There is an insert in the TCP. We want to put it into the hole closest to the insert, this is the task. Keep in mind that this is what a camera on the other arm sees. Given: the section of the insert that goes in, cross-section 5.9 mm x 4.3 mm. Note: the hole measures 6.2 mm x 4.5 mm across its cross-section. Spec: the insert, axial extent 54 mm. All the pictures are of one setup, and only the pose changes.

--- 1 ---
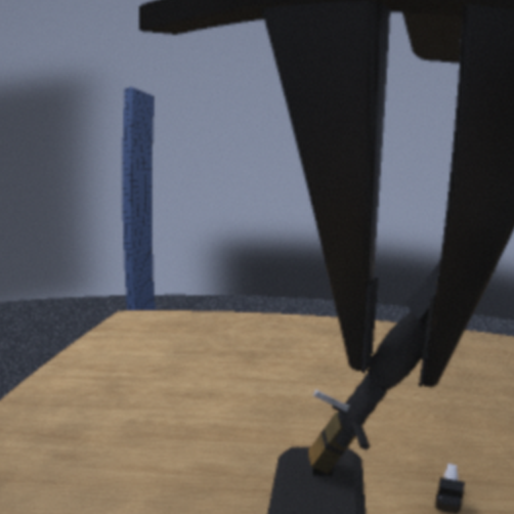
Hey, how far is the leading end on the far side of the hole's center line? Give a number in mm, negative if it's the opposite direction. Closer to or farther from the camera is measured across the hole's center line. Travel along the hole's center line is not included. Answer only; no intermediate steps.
0

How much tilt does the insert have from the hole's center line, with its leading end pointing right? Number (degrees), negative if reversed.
-32

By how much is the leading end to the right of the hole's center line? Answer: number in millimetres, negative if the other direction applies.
-1

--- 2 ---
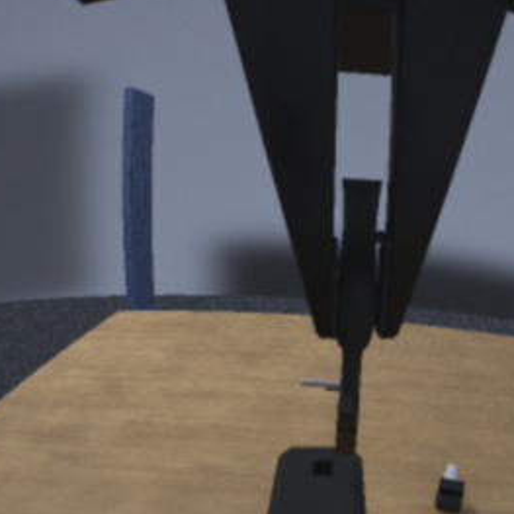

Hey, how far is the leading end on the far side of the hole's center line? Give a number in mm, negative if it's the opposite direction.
-1

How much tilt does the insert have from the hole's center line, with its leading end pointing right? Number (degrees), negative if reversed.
-1

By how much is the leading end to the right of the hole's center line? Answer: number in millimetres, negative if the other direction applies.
5

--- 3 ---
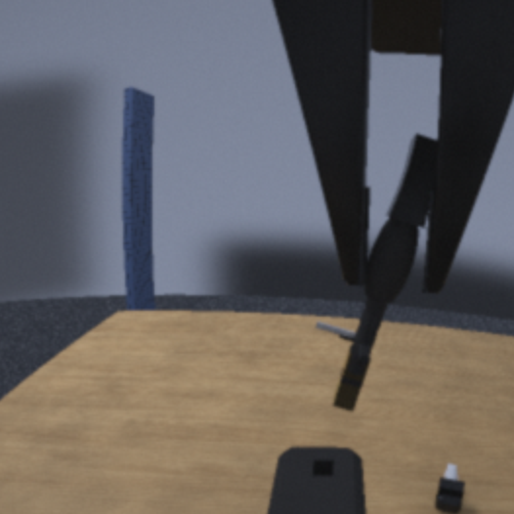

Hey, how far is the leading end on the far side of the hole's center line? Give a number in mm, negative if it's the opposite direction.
0

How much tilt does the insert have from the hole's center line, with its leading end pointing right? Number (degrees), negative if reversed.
-15

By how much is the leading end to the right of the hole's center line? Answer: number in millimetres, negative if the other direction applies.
4

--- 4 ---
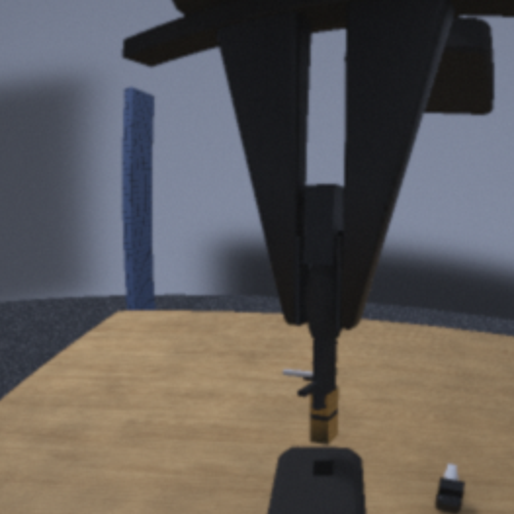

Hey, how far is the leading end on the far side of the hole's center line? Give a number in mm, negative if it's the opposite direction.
4

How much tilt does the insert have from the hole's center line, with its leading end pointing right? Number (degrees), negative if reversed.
0

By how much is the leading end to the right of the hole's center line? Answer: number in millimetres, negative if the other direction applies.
0

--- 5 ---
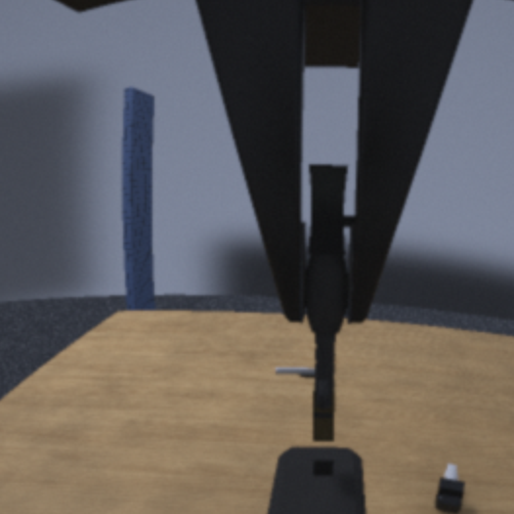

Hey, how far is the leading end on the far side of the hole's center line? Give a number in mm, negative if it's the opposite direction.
0

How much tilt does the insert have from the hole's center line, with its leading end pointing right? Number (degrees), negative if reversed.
0

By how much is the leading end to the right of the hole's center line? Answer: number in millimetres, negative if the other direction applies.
0

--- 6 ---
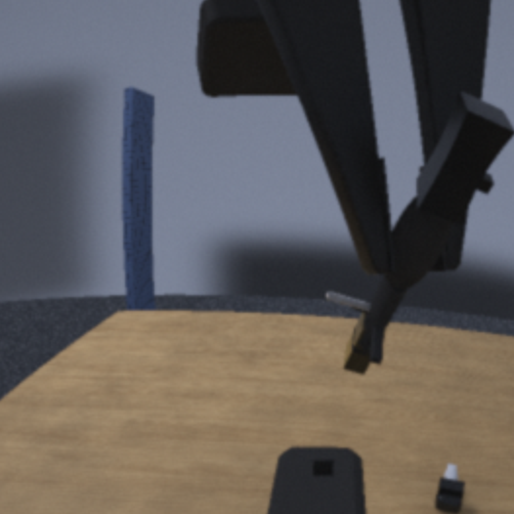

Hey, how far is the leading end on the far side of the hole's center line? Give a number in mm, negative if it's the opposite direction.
0

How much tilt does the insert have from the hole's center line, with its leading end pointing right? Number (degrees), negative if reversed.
-16

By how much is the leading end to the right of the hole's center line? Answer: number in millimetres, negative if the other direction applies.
6

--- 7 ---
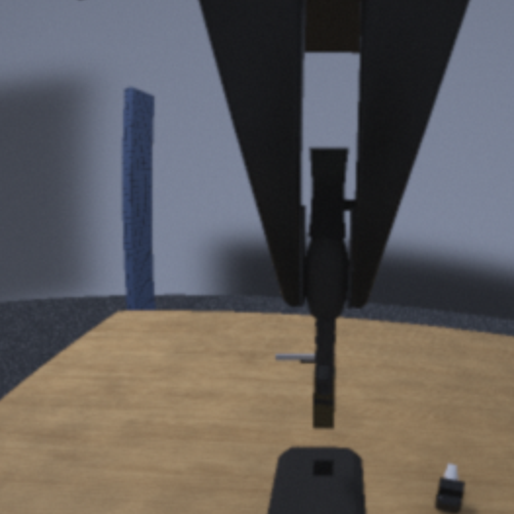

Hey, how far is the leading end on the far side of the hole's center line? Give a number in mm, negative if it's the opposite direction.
0

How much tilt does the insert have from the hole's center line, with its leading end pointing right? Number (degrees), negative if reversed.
0

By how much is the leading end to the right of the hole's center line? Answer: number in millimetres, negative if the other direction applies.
0

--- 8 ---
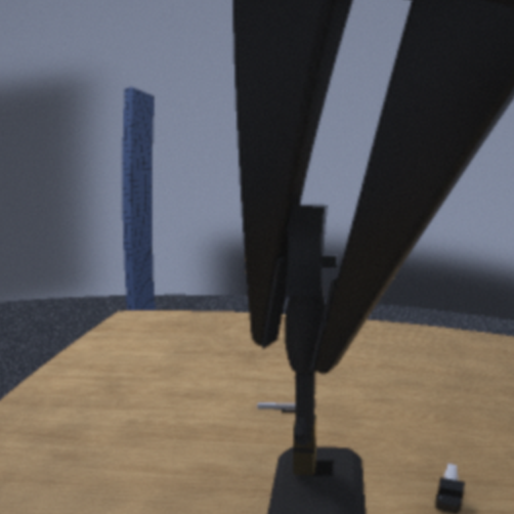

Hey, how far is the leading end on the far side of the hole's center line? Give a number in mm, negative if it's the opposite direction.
-2

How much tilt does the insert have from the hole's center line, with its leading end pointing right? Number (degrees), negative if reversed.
0

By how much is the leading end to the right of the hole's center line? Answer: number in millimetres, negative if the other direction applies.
-4
